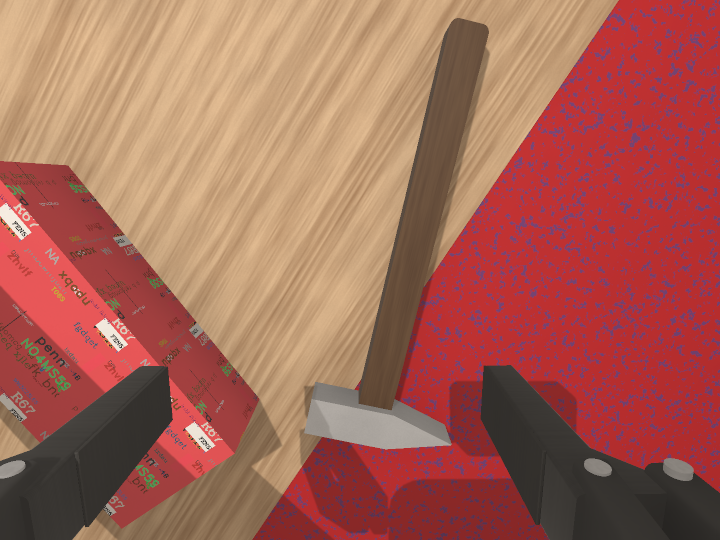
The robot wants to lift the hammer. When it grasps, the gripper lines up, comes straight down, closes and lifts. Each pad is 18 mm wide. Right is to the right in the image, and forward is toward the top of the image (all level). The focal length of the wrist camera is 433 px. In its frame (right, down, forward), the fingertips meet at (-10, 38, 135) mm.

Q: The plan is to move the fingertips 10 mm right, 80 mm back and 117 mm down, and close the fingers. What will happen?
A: A finger hits the hammer on the way in.
